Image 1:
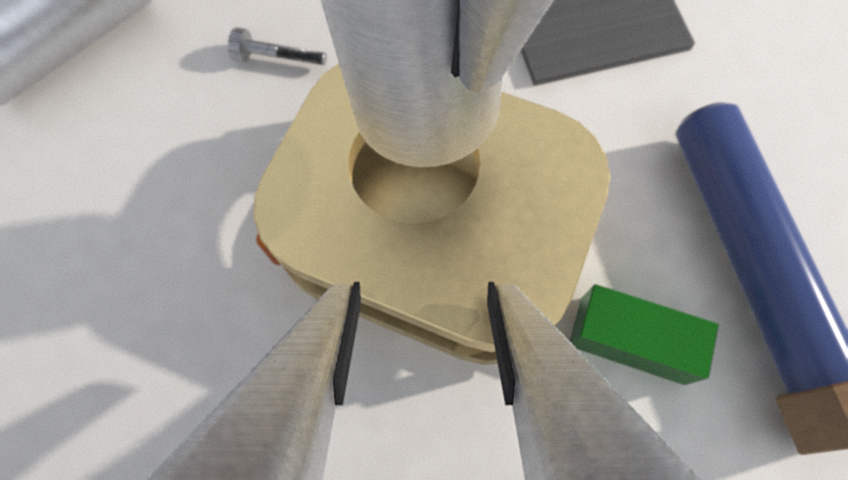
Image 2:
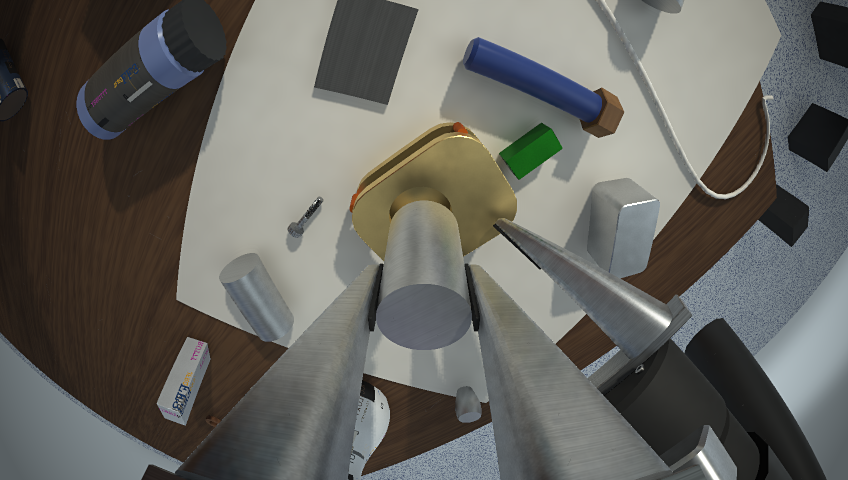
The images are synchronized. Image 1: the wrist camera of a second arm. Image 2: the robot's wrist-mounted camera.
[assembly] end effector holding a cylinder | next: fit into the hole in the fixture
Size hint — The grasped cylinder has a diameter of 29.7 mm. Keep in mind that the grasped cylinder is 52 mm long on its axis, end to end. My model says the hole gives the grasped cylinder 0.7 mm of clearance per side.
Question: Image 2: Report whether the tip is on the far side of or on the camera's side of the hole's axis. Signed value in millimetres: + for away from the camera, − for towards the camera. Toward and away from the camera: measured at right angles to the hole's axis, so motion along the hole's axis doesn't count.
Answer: -3.8
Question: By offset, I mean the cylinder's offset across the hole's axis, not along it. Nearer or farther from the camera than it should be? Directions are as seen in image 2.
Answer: nearer
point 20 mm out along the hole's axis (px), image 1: (411, 116)
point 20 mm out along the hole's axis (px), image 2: (424, 237)
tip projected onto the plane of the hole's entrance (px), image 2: (420, 209)
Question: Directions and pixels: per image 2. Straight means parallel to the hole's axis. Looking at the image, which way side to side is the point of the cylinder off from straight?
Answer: Right
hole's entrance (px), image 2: (420, 215)
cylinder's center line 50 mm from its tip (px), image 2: (423, 315)
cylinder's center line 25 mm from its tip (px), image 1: (417, 11)
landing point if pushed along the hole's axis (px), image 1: (427, 153)
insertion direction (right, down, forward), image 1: [0.01, 0.34, 0.94]
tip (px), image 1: (426, 103)
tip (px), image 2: (423, 231)
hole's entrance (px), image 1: (414, 161)
